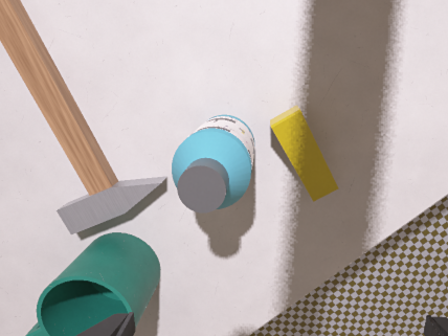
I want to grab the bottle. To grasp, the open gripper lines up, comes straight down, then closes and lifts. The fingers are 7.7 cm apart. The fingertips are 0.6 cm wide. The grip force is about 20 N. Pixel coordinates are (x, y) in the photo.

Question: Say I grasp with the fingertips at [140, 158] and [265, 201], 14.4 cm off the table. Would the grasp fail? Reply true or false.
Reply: false
